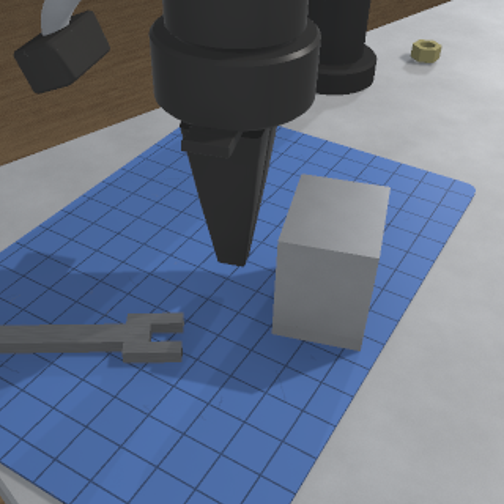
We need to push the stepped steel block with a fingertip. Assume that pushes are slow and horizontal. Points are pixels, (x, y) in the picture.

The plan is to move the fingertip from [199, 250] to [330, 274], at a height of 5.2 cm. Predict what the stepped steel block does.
It slides, and turns counterclockwise by about 25° (seen from above).
